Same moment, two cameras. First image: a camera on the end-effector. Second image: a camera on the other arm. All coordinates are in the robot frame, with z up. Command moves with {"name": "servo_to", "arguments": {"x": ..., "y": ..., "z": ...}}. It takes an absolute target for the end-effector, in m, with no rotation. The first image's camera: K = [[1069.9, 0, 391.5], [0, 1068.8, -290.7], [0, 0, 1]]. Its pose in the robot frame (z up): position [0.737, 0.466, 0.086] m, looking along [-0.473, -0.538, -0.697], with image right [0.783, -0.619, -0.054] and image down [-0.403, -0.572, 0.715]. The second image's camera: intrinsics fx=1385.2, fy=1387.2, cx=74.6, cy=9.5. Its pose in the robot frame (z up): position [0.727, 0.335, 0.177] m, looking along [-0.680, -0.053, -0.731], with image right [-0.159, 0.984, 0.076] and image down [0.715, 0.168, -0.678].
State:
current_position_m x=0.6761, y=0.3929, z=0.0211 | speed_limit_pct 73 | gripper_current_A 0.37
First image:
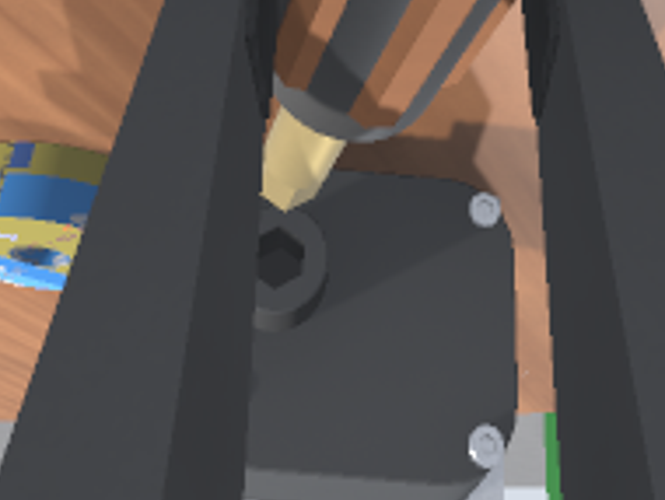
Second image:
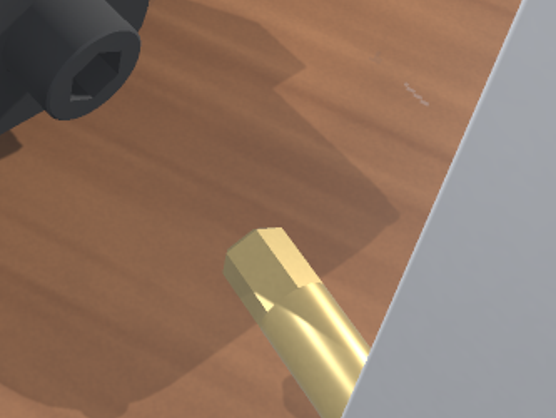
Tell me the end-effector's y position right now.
0.3929

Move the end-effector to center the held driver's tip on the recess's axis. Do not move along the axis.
{"name": "servo_to", "arguments": {"x": 0.6753, "y": 0.3936, "z": 0.0217}}
